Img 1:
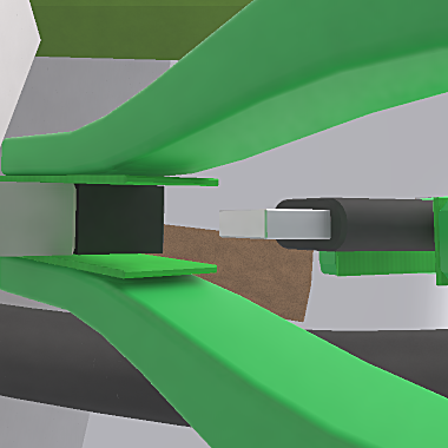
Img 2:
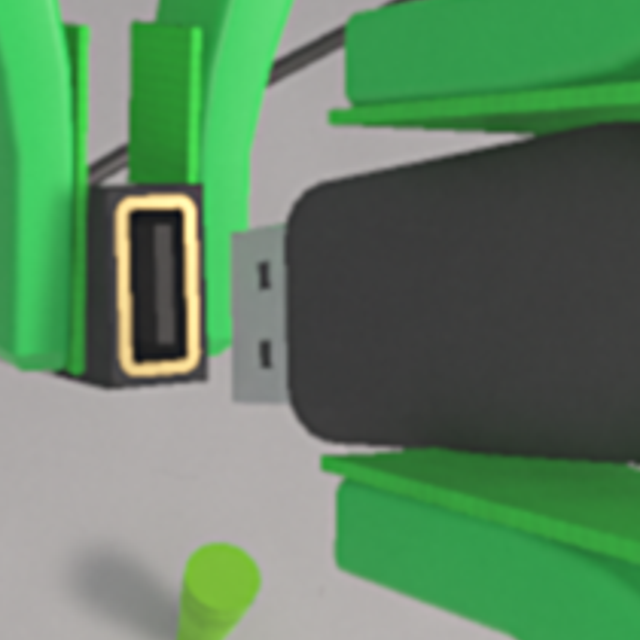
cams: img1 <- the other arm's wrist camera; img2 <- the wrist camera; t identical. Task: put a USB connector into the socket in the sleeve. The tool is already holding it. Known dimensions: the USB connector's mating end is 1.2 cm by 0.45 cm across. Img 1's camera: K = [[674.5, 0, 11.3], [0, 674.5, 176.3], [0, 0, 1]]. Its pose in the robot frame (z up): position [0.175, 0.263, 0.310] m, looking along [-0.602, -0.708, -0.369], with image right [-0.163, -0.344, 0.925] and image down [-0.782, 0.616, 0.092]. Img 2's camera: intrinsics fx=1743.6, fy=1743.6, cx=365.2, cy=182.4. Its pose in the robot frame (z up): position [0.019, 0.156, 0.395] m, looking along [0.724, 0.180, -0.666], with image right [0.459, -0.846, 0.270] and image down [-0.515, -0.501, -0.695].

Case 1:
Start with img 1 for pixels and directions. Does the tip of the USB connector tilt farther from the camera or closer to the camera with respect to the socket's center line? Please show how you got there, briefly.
Tip at (240, 223)
30 mm back along its center line: (391, 224)
If it were straight, that would be at (378, 223)
The difference has a component of 14.3 px closer to the camera
At about 5.19 px/mm, that's 14.3 / 5.19 = 2.8 mm
Its back end leans asin(2.8 / 30) = 5° that way, so its tip points farther from the camera
Answer: farther
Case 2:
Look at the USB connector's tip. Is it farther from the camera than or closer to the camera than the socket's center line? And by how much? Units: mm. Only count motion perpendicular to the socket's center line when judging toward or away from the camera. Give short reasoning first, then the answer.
Img 1: tip at (240, 223), socket at (131, 216)
Img 2: tip at (258, 317), socket at (158, 285)
Let g be the gap along the axis, d the offset away from img 1's camera, and s the offset downward in img 1
s ≈ 1.1 mm
In img 1 it looks 16.8 mm out along the axis: 0.84 g - 0.54 d = 16.8
In img 2 it looks 1.4 mm across the axis (down is positive): 0.99 d + 0.11 s = 1.4
Solving: g = 20.8 mm, d = 1.3 mm
Answer: 1.3 mm farther
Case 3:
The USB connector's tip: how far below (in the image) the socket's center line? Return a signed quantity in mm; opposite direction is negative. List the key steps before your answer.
Tip at (240, 223), socket at (131, 216)
Gap along the axis ≈ 20.8 mm
Pushed straight in, it lands at (127, 223)
Its miss has a component of 7.6 px down in the image
Scale that way ≈ 6.95 px/mm
Offset = 7.6 / 6.95 = 1.1 mm
Answer: 1.1
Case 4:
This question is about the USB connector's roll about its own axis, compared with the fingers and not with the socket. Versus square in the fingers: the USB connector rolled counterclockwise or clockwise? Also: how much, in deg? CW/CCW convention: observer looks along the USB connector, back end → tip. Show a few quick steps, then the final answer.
Across its tip, its midline runs from (240, 209) to (240, 238)
Square in the fingers, that would run from (240, 209) to (240, 238)
So it's rolled about 0°
Answer: 0°
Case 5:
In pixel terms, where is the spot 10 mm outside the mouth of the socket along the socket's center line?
(189, 216)
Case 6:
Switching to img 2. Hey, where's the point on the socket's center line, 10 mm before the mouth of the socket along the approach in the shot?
(209, 291)
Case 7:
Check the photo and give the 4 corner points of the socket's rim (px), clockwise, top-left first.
(126, 208), (185, 206), (189, 360), (130, 365)
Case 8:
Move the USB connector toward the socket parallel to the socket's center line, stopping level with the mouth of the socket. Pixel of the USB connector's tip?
(145, 301)
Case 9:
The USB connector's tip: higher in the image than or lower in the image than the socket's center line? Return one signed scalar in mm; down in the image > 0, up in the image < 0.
1.4
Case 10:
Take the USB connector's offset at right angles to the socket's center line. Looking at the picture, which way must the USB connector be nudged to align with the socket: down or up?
Up
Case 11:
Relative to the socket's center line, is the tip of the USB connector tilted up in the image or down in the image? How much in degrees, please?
5° down
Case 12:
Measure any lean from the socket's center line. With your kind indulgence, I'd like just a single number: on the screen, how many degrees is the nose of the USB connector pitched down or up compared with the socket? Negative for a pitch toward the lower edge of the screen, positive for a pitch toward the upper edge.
-5°
